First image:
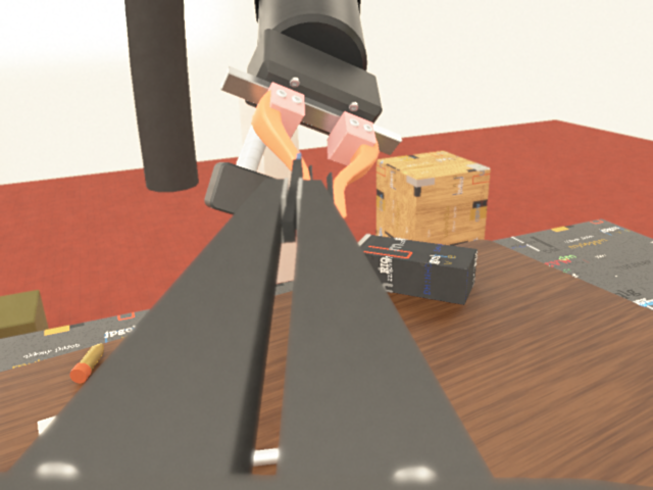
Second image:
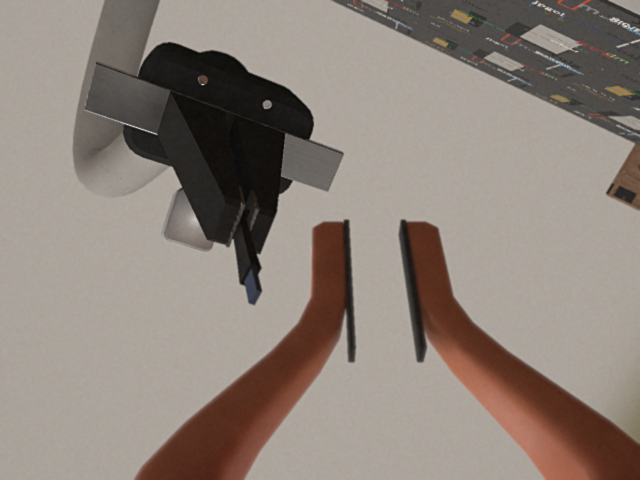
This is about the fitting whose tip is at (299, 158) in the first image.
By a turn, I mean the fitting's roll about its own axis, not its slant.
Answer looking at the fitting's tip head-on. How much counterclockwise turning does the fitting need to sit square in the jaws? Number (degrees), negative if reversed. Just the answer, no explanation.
6
